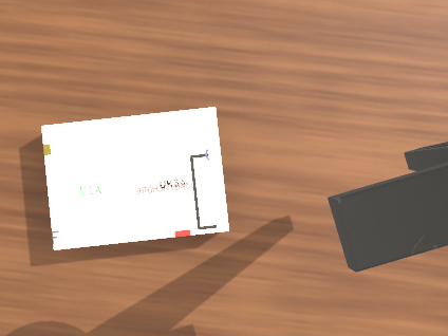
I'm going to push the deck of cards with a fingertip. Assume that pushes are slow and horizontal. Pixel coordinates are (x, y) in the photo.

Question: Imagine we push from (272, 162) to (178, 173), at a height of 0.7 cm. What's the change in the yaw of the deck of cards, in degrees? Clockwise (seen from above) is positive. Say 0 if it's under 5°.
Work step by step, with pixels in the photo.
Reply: In the photo, it goes mostly left.
The center of mass is at (137, 178).
The push's line passes through the center of mass.
Pushing left, through the center of mass, slides it with almost no turn.
Answer: 0
